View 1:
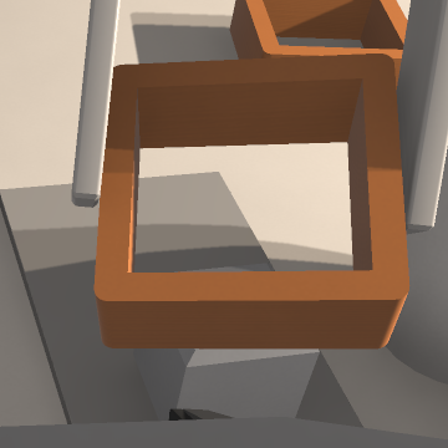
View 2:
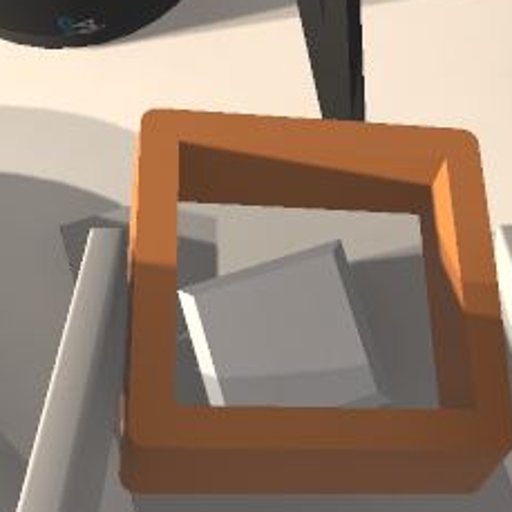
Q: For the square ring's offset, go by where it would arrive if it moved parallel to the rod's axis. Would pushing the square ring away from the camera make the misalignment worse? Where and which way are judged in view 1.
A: No

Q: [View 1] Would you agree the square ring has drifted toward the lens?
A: Yes

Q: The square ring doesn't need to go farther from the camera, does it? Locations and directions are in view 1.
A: Yes, it does.

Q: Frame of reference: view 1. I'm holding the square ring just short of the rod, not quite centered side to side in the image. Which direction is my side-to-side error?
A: Leftward.

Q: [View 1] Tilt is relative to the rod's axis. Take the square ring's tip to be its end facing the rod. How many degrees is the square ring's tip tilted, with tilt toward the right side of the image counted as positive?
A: 5°

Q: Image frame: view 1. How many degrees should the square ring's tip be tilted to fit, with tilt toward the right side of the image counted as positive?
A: -5°

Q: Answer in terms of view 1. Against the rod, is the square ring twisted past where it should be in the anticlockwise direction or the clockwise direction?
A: clockwise

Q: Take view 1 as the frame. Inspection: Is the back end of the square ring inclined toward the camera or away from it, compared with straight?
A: The back end is inclined 20° toward the camera.

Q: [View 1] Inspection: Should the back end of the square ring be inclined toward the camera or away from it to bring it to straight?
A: The back end should be inclined 20° away from the camera.
